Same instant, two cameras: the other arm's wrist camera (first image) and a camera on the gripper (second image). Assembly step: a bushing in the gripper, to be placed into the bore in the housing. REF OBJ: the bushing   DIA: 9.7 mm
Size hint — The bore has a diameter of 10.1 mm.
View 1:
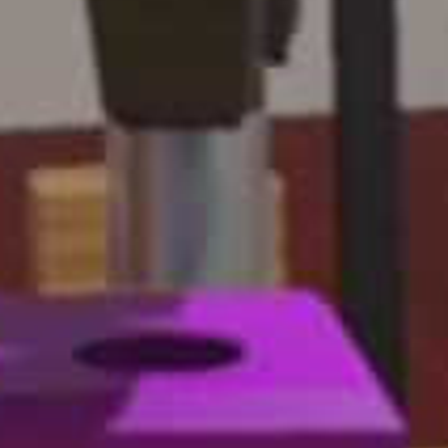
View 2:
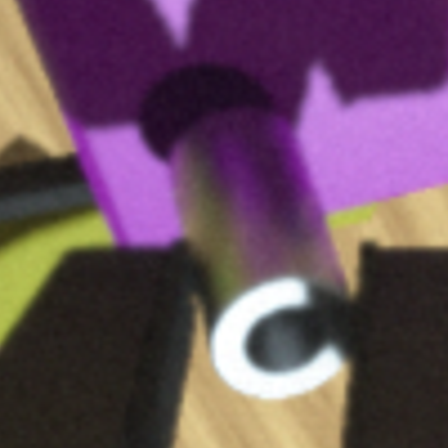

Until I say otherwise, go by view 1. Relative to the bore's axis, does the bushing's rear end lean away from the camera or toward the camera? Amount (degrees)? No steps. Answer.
Away, 9 degrees
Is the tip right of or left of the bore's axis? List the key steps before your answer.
Tip at [190, 287], bore at [157, 353]
Gap along the axis ≈ 3.4 mm
Pushed straight in, it lands at [191, 347]
Its miss has a component of 33.5 px right
Scale that way ≈ 17.24 px/mm
Offset = 33.5 / 17.24 = 1.9 mm
So: Right
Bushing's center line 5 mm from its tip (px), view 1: [188, 200]
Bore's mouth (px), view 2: [206, 120]
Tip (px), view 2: [236, 164]
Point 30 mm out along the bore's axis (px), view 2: [203, 422]
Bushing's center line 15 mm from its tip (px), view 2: [273, 296]
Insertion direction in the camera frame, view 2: [-0.13, -0.48, 0.87]
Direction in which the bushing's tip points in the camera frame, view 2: [-0.28, -0.43, 0.85]
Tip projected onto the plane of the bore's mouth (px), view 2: [235, 135]
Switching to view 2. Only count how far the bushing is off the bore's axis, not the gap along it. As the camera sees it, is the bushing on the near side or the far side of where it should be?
the far side
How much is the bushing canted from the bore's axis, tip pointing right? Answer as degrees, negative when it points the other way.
-9
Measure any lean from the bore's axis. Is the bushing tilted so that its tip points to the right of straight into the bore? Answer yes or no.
no
